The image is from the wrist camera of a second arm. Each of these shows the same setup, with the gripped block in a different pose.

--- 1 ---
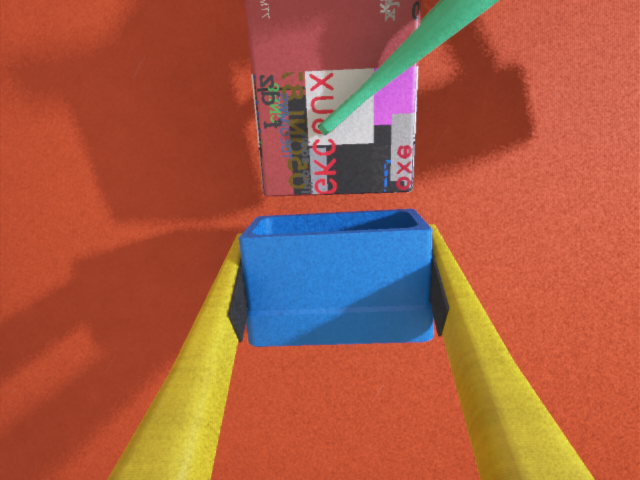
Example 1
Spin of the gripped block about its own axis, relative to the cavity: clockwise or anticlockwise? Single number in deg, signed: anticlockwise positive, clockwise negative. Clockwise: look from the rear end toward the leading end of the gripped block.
0
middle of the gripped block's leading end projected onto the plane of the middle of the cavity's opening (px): (338, 219)
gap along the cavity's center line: 12.5 mm

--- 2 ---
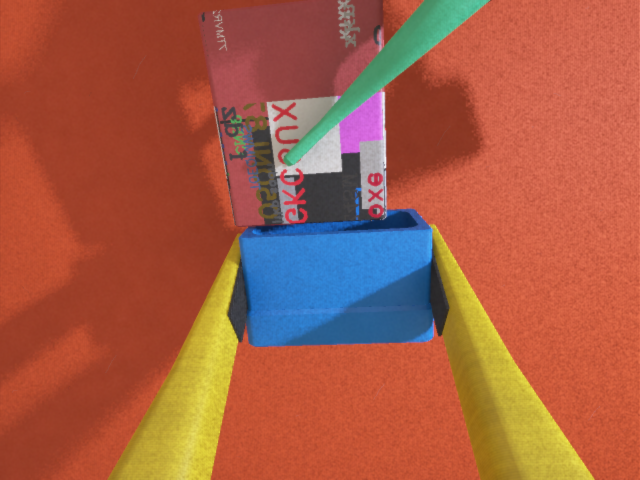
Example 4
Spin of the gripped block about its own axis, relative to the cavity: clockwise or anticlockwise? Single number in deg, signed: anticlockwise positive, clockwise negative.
-2
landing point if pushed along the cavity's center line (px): (312, 224)
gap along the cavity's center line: 3.9 mm

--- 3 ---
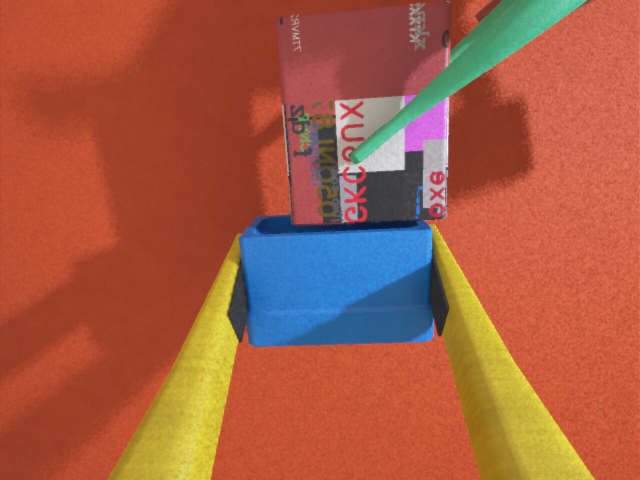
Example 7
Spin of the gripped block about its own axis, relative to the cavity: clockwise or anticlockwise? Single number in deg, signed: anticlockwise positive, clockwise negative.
-2
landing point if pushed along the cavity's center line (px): (366, 221)
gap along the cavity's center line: 1.7 mm

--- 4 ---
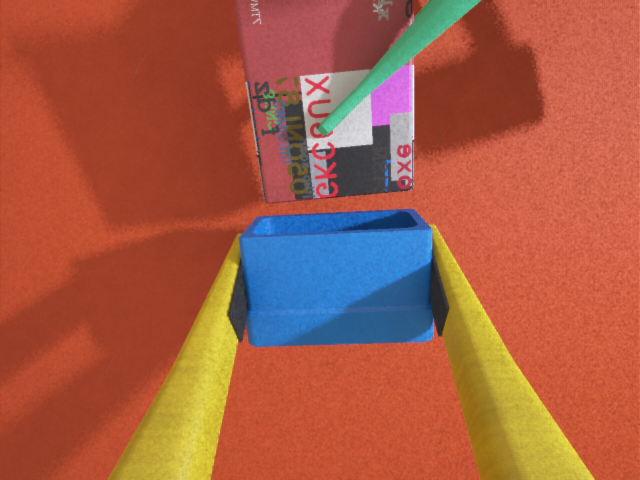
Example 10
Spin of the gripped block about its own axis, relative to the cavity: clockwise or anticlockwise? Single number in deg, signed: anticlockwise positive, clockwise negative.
3
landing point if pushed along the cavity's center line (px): (338, 219)
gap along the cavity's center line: 11.9 mm
